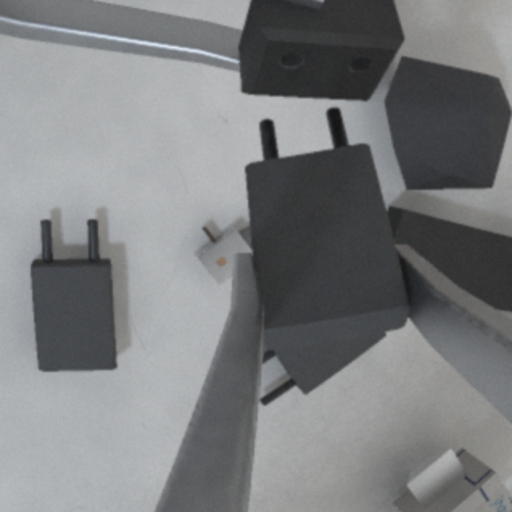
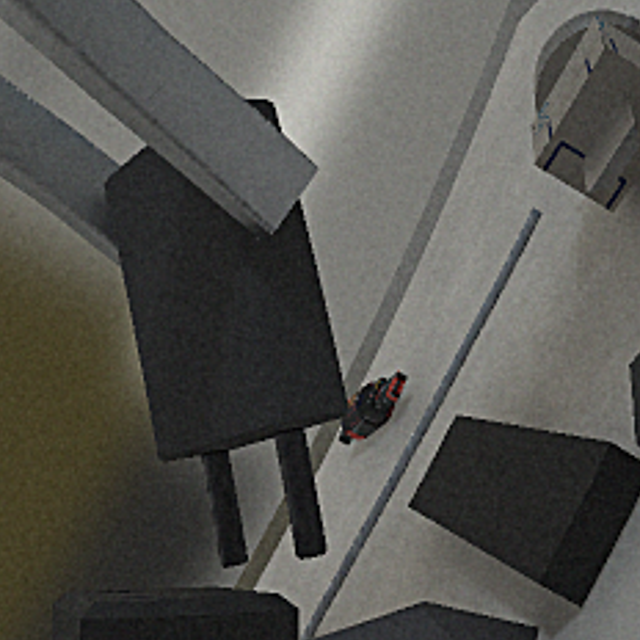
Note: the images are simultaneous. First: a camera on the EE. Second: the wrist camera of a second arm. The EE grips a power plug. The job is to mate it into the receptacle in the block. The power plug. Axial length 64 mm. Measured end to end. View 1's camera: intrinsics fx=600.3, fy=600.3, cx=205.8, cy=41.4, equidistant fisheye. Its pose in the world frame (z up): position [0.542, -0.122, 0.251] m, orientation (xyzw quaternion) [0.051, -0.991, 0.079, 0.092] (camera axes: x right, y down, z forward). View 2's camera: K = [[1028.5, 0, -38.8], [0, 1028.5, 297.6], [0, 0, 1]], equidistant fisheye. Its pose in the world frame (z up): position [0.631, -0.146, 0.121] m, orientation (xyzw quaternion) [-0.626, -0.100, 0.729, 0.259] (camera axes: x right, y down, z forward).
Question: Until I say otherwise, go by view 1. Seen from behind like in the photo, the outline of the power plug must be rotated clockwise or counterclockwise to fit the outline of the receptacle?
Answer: clockwise
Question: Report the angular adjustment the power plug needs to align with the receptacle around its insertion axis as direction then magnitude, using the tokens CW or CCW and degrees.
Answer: CW 19.1
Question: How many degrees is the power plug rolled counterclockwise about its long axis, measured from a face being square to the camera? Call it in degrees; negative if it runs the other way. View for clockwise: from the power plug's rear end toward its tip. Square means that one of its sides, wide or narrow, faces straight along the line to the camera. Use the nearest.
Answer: -1.3
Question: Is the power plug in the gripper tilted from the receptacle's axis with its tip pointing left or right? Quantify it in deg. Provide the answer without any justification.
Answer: 3.1° left
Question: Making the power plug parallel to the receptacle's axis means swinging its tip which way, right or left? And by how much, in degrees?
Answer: 3.1° right
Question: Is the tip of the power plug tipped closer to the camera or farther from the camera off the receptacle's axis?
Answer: farther
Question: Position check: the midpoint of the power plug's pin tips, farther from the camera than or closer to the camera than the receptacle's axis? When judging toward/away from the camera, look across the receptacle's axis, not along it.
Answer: farther
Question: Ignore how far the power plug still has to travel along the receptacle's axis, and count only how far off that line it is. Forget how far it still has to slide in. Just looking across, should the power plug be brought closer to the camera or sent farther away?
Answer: closer
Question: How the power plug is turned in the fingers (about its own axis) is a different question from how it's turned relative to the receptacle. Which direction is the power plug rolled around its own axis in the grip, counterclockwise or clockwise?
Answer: counterclockwise
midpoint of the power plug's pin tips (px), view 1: (299, 116)
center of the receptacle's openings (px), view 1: (326, 63)
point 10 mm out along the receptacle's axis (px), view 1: (332, 95)
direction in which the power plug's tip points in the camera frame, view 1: [-0.03, -0.66, 0.75]
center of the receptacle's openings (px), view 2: (132, 594)
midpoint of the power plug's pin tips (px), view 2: (271, 561)
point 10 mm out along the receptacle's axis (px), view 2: (131, 524)
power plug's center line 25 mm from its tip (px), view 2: (239, 391)
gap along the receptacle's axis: 3.9 mm
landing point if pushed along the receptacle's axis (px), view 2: (272, 588)
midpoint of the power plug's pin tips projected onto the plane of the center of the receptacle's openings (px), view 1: (298, 105)
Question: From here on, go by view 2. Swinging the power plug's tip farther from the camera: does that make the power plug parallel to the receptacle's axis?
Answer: no
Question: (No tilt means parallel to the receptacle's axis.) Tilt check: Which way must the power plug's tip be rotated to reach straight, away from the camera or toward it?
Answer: The tip must be rotated 2.1° toward the camera.
